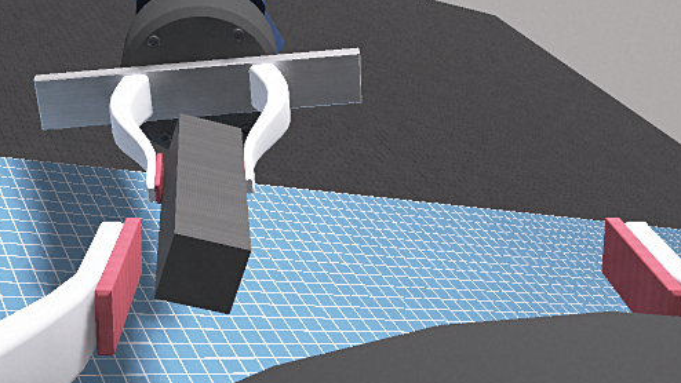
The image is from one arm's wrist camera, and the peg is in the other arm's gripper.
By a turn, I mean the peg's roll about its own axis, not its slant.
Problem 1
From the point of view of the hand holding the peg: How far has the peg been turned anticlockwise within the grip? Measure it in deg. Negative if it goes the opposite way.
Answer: +21

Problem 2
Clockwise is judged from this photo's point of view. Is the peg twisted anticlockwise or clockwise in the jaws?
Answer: clockwise

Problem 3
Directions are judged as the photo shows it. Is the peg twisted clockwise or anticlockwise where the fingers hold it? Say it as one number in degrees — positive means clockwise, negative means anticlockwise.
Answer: +21

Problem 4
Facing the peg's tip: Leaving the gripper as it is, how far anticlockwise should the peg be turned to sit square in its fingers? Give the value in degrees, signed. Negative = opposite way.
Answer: +21
